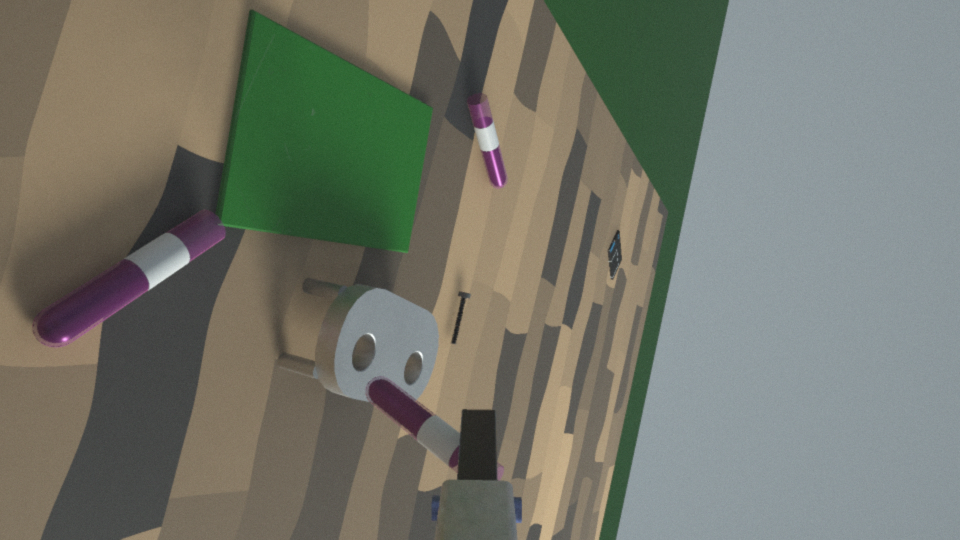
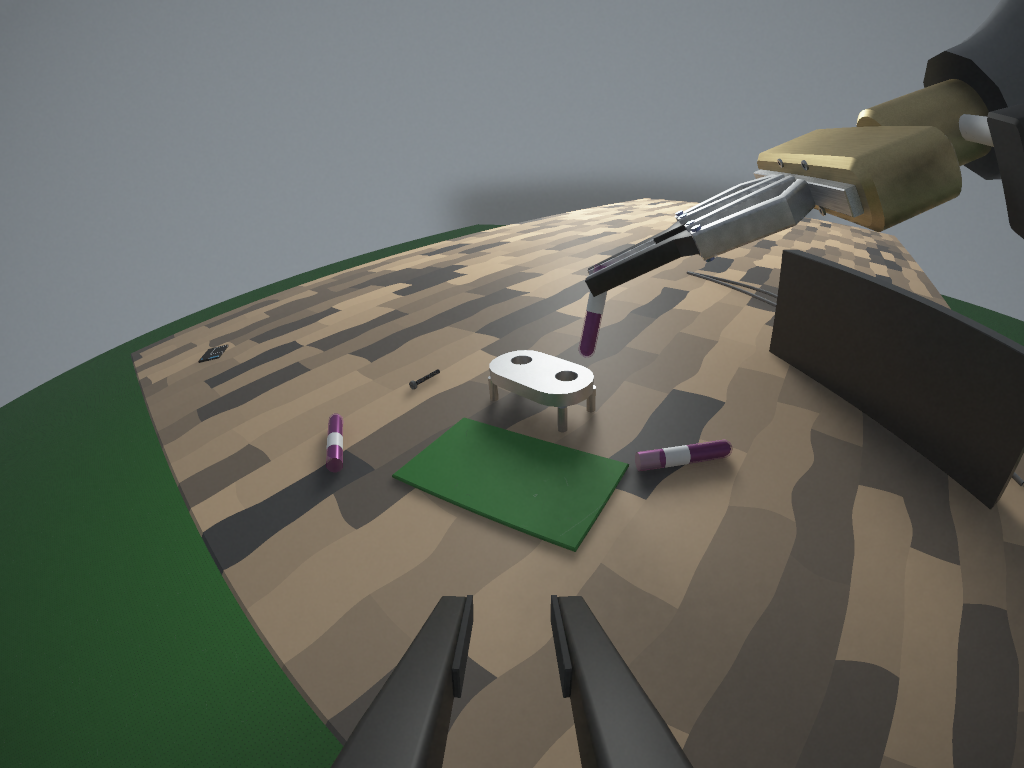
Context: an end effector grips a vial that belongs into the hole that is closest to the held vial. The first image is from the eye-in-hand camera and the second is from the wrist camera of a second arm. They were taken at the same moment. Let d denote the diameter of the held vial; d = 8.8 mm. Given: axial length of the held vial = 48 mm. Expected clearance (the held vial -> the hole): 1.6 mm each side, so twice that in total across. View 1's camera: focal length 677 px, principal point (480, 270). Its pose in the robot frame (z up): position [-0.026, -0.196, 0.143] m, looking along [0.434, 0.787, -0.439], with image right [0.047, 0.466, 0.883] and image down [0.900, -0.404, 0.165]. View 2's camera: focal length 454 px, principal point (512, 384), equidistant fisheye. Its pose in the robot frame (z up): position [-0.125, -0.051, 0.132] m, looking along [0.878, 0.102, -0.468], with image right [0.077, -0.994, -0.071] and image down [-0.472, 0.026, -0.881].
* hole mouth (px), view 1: (364, 352)
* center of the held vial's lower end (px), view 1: (370, 383)
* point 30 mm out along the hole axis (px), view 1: (446, 374)
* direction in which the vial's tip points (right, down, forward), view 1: [-0.75, -0.44, 0.49]
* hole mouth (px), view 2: (566, 375)
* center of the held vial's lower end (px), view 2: (585, 357)
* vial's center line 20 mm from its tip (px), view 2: (592, 319)
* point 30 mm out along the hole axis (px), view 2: (565, 322)
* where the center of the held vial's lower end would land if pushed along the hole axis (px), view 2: (585, 373)
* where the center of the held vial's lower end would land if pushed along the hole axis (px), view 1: (345, 376)

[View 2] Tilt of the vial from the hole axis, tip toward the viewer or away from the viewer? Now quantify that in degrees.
14° toward

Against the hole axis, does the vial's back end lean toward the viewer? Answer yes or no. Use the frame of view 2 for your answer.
no

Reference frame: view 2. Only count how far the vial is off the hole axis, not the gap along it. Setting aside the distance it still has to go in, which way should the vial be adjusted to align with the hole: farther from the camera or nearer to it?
Nearer

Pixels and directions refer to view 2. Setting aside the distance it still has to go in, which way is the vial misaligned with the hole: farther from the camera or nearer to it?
Farther

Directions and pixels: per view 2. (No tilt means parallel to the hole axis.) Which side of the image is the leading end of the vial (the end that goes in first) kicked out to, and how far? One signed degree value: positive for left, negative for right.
12°

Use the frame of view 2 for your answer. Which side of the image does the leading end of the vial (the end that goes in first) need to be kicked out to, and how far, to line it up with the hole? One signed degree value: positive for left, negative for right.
-12°

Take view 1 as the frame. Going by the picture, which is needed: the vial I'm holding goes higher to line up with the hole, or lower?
higher
